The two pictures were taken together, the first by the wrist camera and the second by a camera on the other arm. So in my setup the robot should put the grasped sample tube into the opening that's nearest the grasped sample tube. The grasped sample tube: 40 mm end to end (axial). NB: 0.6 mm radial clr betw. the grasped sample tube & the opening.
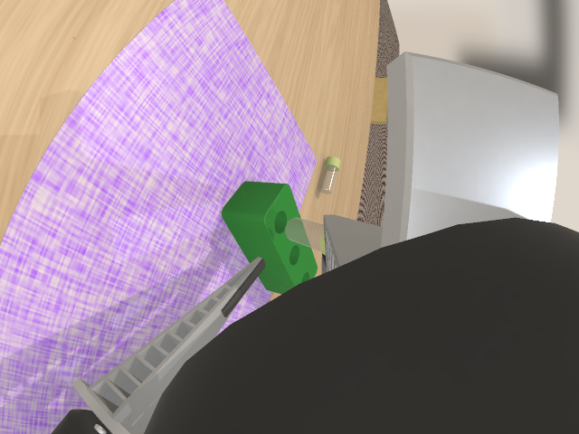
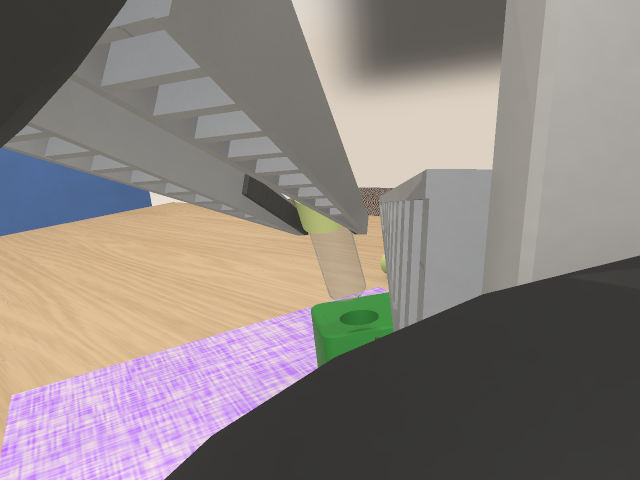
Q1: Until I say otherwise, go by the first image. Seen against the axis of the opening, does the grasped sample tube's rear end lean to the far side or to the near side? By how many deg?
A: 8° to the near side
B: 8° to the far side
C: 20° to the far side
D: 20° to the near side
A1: D
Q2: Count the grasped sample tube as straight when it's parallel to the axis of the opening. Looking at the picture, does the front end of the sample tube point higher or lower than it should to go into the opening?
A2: higher
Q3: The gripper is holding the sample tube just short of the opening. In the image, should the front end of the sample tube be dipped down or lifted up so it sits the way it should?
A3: down
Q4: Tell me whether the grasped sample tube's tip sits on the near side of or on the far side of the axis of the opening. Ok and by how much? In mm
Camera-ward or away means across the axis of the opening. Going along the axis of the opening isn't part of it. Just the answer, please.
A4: 8.3 mm to the near side
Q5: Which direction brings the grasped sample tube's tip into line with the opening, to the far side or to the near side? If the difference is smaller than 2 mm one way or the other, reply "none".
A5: Far side
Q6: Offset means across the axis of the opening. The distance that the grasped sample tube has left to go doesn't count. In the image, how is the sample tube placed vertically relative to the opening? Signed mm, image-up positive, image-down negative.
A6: -2.6 mm
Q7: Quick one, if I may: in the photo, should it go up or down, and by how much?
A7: Up, 2.6 mm
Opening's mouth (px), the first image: [280, 222]
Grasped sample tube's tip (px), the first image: [293, 228]
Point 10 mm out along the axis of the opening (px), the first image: [294, 224]
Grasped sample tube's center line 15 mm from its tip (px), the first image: [311, 234]
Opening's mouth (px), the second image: [359, 317]
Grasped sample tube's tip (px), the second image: [347, 290]
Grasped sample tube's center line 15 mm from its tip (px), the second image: [337, 255]
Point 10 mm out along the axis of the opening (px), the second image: [356, 291]
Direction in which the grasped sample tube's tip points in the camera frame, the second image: [0.25, 0.82, 0.52]
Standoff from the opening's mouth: 13.8 mm
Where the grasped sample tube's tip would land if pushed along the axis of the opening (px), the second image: [351, 326]
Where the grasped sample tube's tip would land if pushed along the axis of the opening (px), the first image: [273, 225]
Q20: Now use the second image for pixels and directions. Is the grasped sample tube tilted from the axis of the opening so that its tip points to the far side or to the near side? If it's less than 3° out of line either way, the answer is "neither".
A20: Far side
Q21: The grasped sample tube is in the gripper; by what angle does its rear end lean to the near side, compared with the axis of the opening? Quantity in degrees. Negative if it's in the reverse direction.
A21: 19
